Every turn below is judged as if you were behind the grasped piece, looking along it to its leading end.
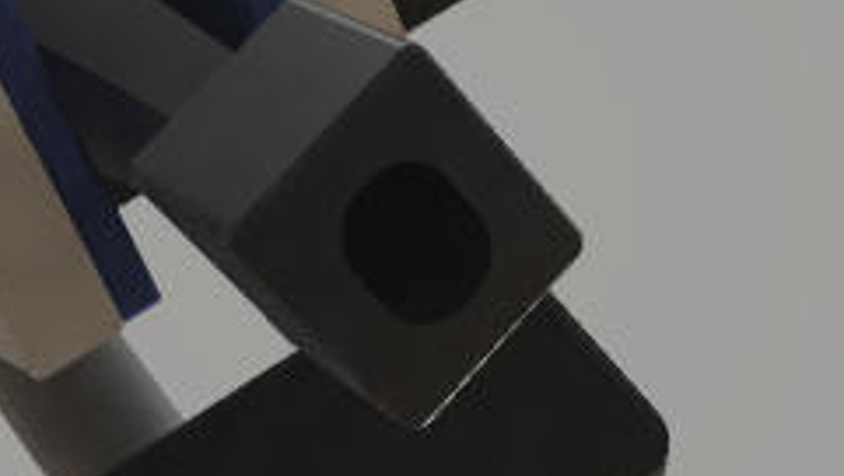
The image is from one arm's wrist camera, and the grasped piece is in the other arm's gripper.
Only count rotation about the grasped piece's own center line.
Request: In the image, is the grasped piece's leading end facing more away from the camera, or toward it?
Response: Toward
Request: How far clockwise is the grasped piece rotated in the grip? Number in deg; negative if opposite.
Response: 17
